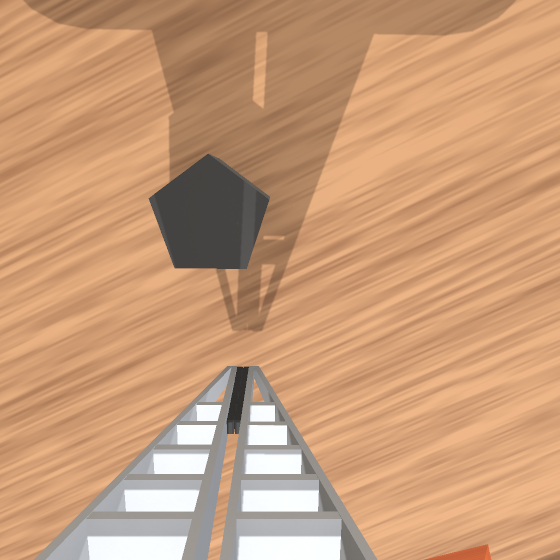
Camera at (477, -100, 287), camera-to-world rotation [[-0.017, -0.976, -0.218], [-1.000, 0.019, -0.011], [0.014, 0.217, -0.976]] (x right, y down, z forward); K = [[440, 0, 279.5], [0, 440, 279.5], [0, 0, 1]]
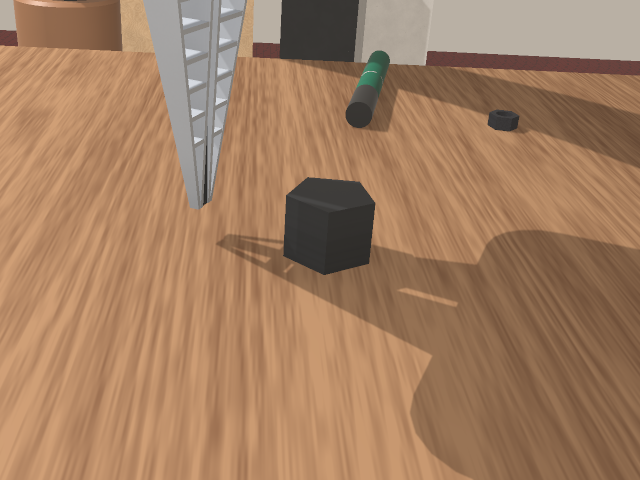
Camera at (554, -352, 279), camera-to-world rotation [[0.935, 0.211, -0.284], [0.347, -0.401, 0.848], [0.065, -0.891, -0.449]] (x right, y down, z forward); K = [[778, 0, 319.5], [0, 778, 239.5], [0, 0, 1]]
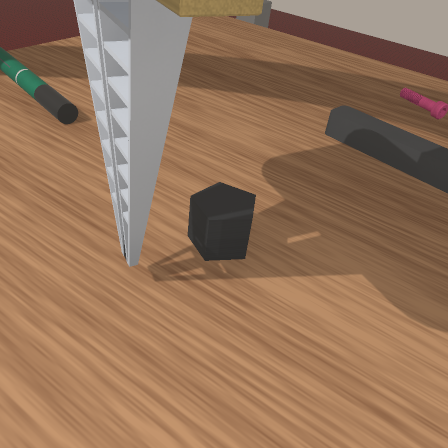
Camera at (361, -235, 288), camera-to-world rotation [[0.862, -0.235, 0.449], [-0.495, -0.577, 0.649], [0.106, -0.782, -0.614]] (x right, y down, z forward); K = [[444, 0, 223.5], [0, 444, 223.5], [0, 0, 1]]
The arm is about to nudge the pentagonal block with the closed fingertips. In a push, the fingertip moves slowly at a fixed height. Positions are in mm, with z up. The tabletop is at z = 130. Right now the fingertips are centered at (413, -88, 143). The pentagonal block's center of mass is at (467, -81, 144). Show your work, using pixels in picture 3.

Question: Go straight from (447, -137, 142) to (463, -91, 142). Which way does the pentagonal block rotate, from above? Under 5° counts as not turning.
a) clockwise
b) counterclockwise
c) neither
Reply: Center of mass: (222, 222)
Path: (247, 309) to (226, 237)
The line of the push goes through the center of mass.
That leaves almost no lever to turn it.
Answer: c
